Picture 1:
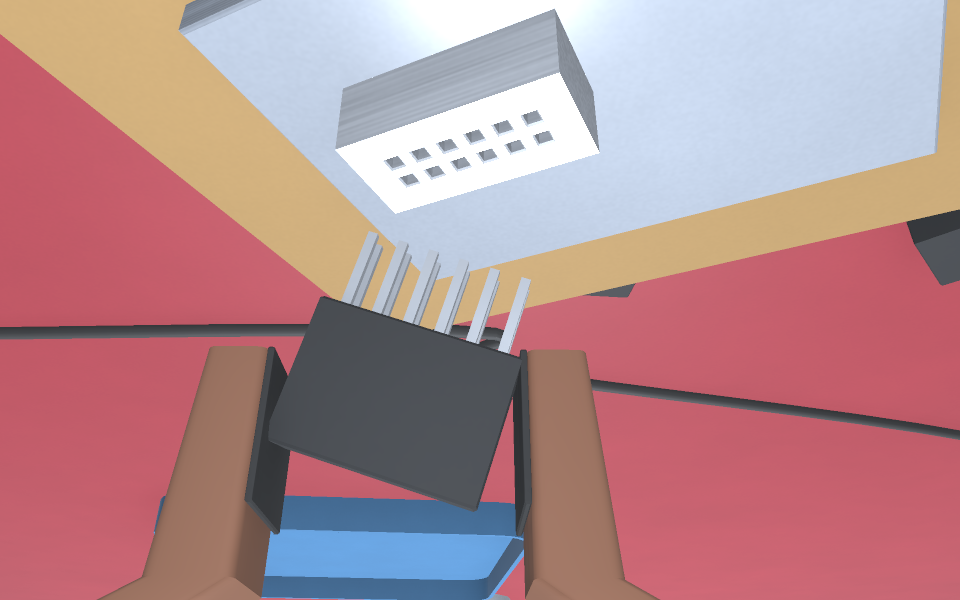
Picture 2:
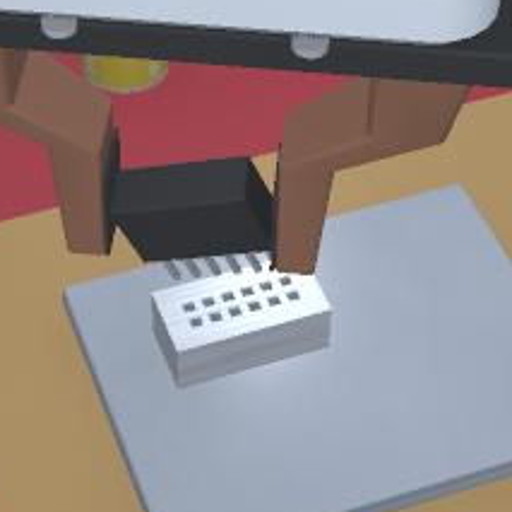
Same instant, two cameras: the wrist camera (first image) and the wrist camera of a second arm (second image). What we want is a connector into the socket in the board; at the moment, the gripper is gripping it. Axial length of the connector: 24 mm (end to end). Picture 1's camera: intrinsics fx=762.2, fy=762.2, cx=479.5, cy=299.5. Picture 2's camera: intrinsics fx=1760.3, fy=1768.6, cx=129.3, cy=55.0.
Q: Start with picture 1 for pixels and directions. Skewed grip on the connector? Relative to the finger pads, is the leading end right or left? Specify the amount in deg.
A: right, 18°
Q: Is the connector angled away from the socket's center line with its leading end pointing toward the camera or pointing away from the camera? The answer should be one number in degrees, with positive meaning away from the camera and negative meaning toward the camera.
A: -13
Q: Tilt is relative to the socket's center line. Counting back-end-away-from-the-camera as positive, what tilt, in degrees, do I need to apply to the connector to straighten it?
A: -13 degrees
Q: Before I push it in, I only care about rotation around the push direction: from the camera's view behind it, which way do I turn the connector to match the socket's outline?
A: Counterclockwise
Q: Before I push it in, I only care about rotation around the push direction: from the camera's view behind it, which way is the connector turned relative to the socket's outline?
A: Clockwise
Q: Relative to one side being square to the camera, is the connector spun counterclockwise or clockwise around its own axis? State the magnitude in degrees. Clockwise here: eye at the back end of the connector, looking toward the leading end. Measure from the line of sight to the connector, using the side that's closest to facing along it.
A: counterclockwise, 9°
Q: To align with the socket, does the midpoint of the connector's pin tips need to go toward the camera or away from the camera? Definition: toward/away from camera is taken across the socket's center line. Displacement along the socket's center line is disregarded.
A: toward
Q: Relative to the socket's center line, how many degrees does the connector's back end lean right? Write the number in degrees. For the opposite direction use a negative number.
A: -18
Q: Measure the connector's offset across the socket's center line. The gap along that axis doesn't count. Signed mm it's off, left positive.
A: 2 mm
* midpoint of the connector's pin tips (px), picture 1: (450, 262)
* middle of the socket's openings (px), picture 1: (467, 151)
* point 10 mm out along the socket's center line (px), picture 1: (466, 221)
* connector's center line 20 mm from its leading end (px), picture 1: (388, 434)
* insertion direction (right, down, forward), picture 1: [0.00, -0.86, 0.51]
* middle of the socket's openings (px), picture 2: (241, 301)
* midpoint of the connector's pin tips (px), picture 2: (228, 262)
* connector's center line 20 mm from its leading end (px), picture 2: (187, 199)
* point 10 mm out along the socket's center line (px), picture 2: (241, 261)
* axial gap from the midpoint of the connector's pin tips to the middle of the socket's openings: 13 mm
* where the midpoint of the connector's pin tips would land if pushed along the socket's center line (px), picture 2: (228, 315)
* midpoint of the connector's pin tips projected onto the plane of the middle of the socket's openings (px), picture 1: (452, 170)
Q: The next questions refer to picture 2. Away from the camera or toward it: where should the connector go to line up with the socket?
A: Away from it
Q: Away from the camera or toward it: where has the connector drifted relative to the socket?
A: Toward it
